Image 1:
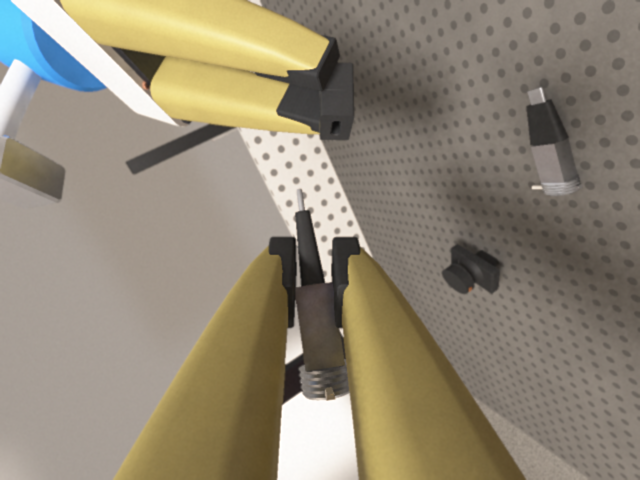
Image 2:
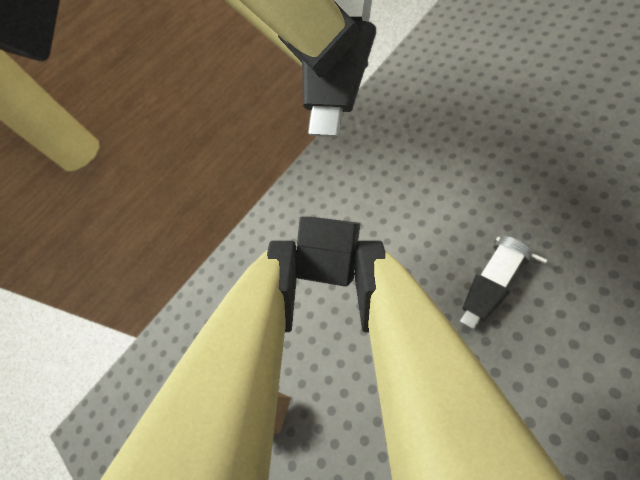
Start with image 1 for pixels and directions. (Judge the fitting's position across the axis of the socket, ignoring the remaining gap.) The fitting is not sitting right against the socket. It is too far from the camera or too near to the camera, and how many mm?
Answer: Too near to the camera, by 3.0 mm.

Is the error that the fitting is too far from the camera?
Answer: No

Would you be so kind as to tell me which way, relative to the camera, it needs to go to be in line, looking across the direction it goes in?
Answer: Away from the camera

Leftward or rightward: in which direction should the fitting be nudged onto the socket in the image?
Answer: Rightward

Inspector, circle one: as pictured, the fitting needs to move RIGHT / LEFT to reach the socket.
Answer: Right

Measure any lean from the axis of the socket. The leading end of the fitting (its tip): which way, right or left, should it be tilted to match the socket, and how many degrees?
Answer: Right, 8.3°

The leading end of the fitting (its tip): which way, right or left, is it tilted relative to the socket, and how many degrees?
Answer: Left, 8.3°
